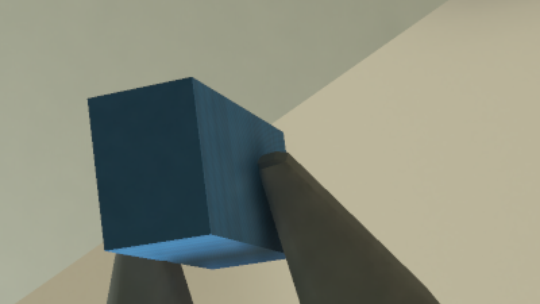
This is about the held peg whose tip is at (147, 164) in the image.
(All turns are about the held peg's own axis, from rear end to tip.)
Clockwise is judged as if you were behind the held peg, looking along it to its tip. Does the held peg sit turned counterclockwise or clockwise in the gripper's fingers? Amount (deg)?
8° counterclockwise
